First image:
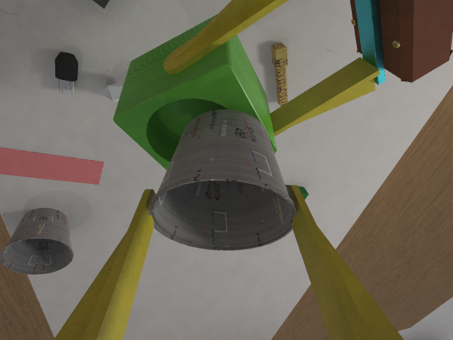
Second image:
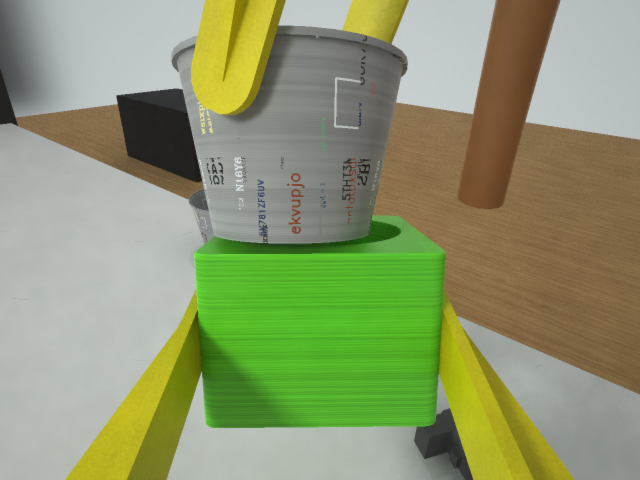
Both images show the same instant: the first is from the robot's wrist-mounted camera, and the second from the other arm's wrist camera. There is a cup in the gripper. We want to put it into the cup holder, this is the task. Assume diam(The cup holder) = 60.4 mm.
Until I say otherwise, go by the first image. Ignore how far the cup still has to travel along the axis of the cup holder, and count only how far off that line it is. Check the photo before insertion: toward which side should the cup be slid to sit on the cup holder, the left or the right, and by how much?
The left, 18.9 mm
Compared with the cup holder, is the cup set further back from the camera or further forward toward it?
Further back
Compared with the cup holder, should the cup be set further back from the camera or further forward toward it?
Further forward
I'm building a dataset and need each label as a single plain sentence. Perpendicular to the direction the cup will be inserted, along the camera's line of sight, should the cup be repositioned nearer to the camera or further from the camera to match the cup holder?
It should be repositioned nearer to the camera.
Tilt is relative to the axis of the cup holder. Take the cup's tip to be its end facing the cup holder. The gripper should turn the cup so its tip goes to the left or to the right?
So the tip goes to the left.
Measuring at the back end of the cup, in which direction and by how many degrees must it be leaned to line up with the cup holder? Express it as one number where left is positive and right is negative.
-3°
